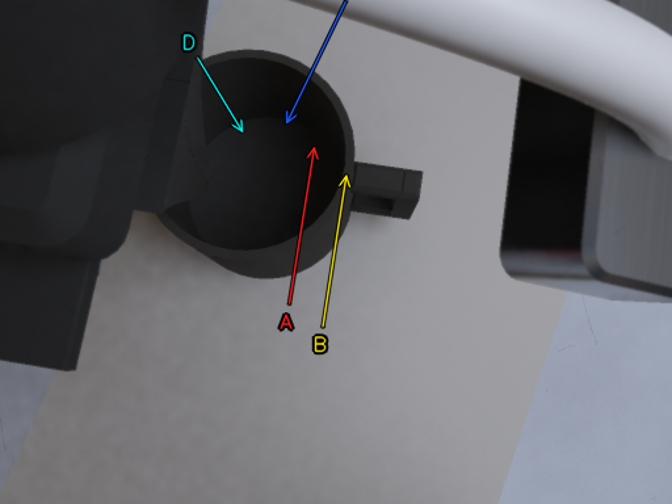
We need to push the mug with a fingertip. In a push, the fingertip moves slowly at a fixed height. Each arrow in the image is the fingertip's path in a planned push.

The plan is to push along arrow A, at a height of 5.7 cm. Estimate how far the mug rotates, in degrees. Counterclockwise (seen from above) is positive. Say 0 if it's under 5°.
39

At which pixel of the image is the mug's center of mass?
(273, 181)

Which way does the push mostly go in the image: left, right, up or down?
up

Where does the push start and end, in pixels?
From (289, 303) to (314, 148)
